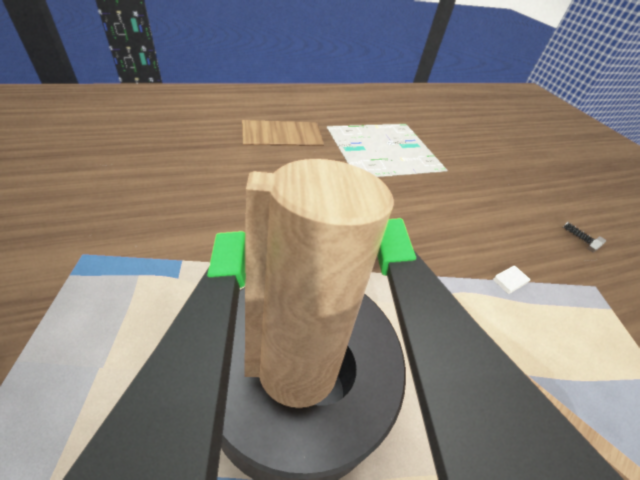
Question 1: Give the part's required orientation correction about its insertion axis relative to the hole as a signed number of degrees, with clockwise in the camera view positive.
-14°

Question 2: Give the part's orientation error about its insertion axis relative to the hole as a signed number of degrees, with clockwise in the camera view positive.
14°

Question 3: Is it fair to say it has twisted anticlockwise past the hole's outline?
No

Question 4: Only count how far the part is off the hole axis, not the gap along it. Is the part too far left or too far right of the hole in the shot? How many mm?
Left, 9.0 mm

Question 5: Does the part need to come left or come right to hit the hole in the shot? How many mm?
Right, 9.0 mm

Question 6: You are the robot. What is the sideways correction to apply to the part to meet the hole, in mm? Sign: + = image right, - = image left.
+9.0 mm

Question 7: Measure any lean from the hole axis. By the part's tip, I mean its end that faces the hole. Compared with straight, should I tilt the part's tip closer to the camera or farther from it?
Farther from the camera.

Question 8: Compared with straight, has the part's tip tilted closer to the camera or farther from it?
Closer to the camera.

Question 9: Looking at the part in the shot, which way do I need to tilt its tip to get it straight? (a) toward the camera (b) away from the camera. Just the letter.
b

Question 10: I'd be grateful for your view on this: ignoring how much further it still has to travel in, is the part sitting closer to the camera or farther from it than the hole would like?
closer
